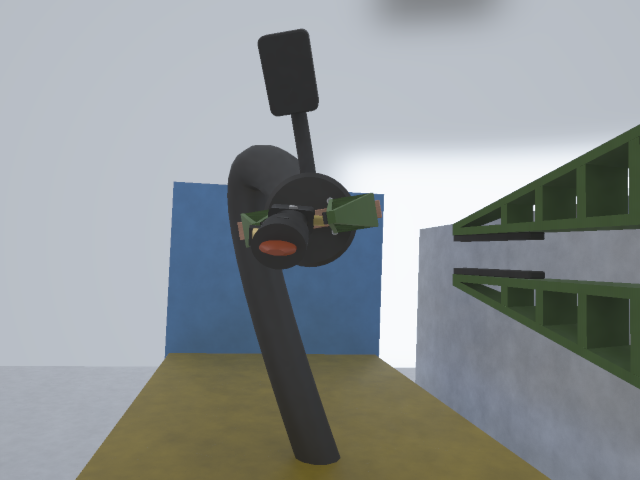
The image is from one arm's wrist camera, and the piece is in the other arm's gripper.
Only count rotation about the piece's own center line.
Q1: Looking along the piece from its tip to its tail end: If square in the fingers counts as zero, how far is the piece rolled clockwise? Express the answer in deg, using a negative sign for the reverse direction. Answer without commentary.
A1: 13

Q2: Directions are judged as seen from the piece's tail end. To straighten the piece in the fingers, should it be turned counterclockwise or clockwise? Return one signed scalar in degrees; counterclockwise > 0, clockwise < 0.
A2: -13

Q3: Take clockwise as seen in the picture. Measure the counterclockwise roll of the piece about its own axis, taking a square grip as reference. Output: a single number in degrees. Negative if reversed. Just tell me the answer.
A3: -13
